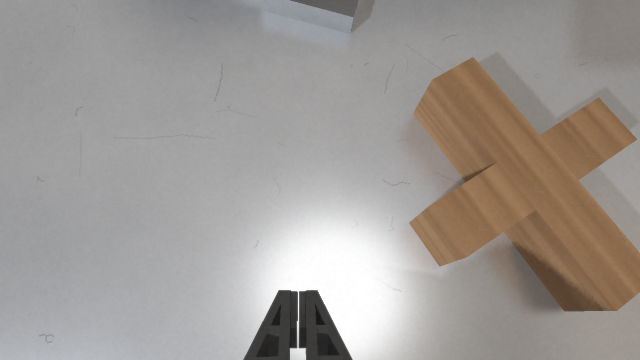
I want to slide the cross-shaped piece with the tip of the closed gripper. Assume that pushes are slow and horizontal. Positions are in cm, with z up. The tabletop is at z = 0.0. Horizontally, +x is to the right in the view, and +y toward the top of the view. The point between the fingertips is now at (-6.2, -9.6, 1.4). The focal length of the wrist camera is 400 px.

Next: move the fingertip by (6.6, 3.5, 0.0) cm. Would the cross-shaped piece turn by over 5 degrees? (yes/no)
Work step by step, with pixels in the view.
The push goes from (298, 301) to (474, 206).
In the view, it goes mostly right.
The center of mass is at (518, 182).
The push's line passes through the center of mass.
Pushing right, through the center of mass, slides it with almost no turn.
Answer: no
